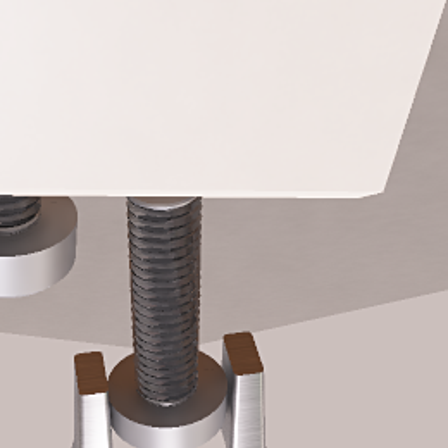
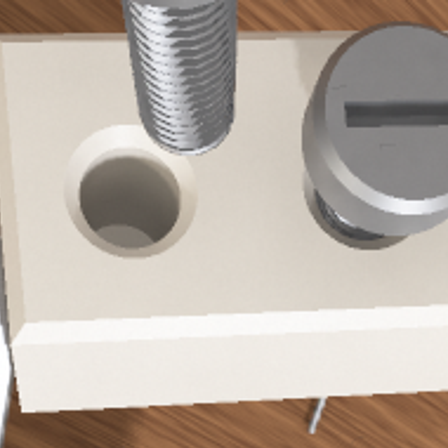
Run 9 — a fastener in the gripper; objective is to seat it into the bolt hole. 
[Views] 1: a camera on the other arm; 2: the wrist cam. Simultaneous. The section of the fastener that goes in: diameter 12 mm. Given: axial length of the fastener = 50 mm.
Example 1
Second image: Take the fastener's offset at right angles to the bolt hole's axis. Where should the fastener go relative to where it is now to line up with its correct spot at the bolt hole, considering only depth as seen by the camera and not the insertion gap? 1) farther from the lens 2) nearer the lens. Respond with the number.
2
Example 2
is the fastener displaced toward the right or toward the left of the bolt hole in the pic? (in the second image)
toward the right
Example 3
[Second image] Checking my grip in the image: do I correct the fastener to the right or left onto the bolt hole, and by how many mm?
Left, 5.1 mm
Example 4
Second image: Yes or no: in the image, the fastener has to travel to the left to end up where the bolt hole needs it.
Yes
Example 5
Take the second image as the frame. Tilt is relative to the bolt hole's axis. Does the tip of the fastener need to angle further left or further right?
Further left
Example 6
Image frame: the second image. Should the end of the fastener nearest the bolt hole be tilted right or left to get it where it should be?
left
